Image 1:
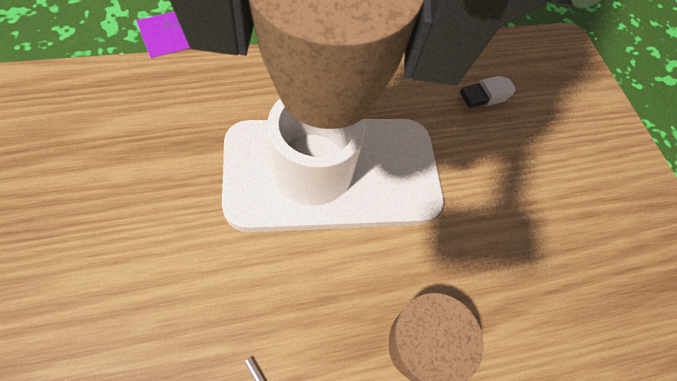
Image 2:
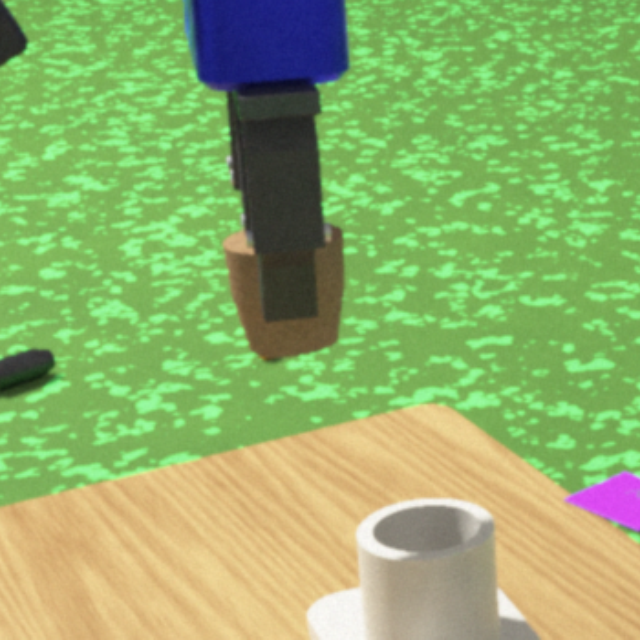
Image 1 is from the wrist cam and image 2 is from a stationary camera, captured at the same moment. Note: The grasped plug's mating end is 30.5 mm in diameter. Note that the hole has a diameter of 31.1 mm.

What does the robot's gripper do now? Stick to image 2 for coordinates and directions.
Tilt the grasped plug's top 2.3° to the near side, pivoting on its lower end. Move the grasped plug 33 mm right and 5 mm to the far side. Then push it straight in.
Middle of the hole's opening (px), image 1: (316, 124)
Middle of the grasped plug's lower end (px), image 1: (328, 87)
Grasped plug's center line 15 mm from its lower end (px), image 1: (331, 41)
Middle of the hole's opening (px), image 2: (426, 527)
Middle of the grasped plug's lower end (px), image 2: (293, 343)
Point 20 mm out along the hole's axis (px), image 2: (422, 463)
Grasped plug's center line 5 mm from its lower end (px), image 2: (292, 325)
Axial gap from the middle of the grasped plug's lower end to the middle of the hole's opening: 62 mm
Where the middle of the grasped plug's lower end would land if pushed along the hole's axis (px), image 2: (309, 547)
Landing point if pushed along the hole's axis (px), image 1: (313, 198)
